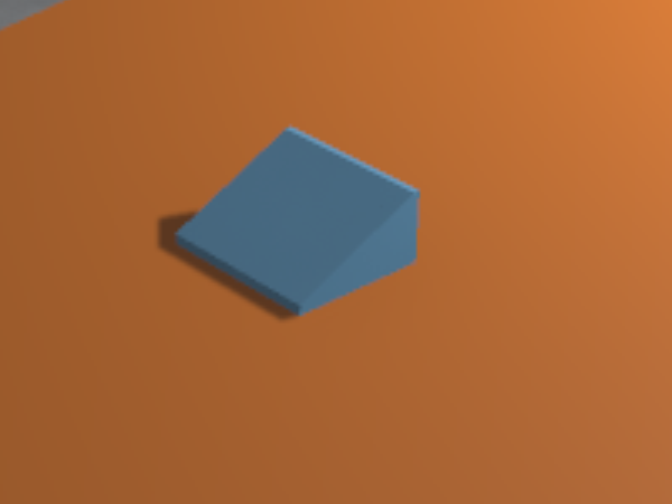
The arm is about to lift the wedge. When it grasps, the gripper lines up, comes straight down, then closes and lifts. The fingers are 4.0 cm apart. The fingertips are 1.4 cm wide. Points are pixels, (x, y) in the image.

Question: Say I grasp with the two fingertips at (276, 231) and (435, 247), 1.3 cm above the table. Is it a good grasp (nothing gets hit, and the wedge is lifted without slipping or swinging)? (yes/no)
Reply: no
